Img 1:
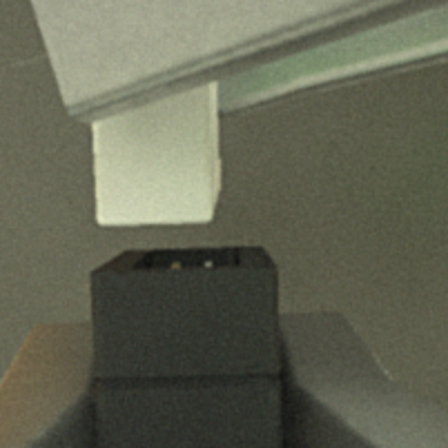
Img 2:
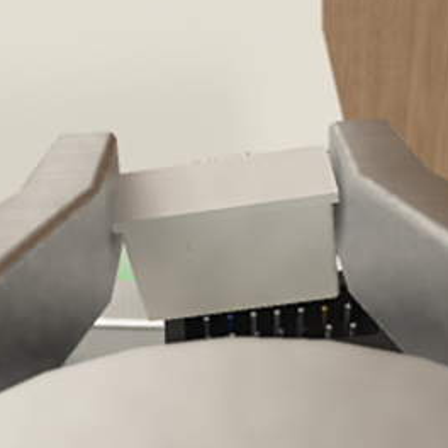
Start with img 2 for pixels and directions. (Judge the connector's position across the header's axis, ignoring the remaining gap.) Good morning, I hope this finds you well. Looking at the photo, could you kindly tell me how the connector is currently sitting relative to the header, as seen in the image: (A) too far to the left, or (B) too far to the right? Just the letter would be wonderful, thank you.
A

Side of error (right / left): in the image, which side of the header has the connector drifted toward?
Left

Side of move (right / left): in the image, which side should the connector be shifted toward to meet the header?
Right

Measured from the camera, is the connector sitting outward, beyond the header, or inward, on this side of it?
Outward

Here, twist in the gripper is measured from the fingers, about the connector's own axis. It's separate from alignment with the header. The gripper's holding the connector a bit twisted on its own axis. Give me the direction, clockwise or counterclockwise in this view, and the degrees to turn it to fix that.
Clockwise, 2°

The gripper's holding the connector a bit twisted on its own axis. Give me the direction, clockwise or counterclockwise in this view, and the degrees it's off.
Counterclockwise, 2°

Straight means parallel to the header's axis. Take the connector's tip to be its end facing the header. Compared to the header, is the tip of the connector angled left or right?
Right.

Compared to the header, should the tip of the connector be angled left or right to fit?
Left.

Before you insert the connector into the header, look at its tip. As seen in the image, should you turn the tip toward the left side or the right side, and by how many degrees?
The left side, 6 degrees
